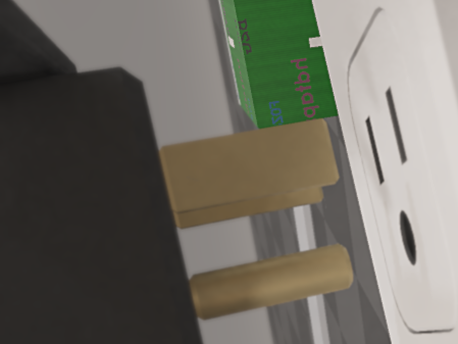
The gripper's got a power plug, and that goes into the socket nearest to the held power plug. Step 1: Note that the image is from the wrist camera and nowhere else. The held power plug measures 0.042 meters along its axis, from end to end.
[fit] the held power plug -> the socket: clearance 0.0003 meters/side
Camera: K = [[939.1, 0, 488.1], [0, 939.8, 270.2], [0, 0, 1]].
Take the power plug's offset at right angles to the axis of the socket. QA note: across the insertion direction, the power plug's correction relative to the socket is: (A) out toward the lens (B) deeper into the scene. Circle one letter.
B
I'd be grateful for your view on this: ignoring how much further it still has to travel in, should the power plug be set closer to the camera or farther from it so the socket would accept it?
farther
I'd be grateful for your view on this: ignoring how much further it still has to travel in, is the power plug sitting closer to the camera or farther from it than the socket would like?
closer
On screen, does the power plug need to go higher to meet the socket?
Yes
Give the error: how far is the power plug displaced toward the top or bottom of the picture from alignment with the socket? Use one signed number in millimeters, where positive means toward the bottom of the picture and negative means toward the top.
+1 mm
